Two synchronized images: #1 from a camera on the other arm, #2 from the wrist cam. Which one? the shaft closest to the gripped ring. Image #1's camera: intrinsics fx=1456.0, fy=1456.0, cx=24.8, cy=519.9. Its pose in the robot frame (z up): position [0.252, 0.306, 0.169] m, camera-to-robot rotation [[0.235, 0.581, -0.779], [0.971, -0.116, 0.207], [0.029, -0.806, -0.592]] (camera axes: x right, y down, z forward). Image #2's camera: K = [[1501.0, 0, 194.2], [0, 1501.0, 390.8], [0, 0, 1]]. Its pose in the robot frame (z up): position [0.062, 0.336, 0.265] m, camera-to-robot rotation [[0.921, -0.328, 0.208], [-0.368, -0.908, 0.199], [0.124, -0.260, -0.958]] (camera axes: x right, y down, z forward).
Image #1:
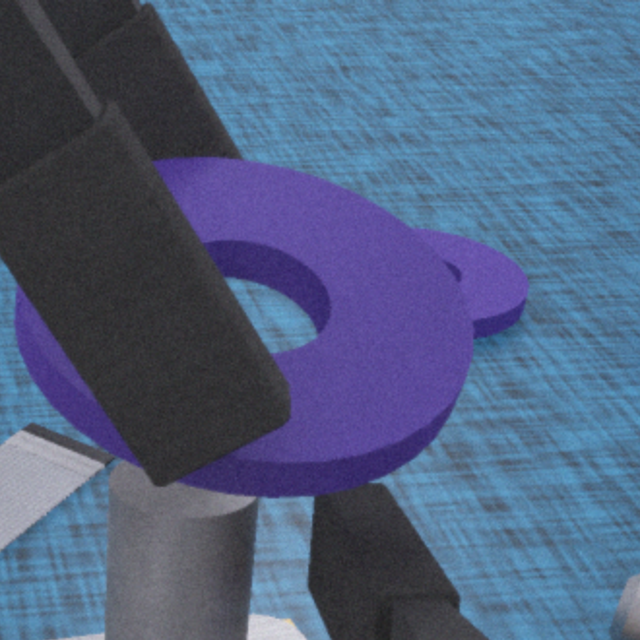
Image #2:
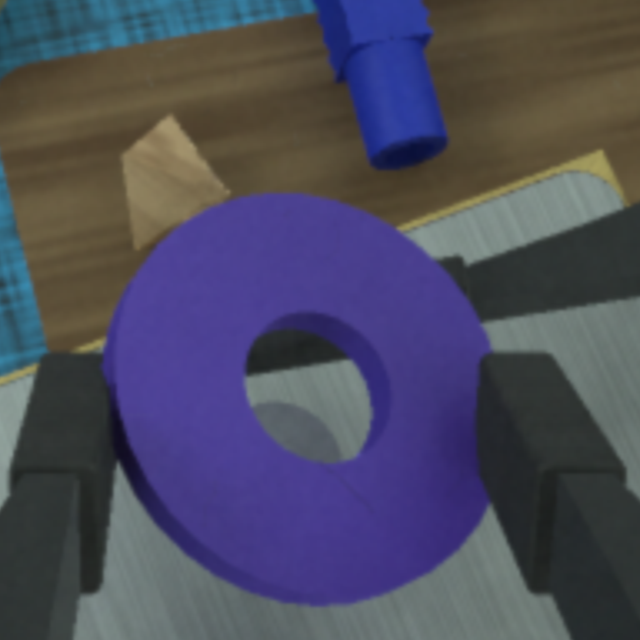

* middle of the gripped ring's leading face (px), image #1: [236, 332]
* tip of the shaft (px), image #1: [184, 481]
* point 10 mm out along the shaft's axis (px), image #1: [188, 408]
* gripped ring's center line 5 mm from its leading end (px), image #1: [244, 299]
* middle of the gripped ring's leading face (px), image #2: [300, 401]
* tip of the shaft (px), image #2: [274, 468]
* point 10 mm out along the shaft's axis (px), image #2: [278, 456]
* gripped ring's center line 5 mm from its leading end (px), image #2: [316, 388]
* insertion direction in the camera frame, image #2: [0.00, 0.21, 0.98]
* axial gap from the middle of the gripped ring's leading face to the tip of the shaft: 21 mm
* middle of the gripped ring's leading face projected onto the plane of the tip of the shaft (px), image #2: [290, 432]
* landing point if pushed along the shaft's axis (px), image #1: [224, 492]
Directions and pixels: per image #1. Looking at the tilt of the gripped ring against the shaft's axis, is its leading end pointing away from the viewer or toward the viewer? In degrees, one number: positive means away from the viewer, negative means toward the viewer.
+19.7
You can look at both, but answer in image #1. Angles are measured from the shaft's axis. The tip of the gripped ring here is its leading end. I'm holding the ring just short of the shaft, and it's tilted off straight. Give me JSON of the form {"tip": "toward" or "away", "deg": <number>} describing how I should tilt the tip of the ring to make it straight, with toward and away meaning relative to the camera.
{"tip": "toward", "deg": 19.7}
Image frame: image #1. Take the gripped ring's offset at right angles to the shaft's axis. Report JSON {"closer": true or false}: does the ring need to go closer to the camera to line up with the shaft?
{"closer": false}
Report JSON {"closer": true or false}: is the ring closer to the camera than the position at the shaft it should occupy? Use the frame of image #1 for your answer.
{"closer": true}
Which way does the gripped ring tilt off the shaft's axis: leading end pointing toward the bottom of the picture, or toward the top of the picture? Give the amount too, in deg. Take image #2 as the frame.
down, 7.6 degrees
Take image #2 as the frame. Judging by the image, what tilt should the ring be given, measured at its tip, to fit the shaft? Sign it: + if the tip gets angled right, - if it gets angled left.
19.5°
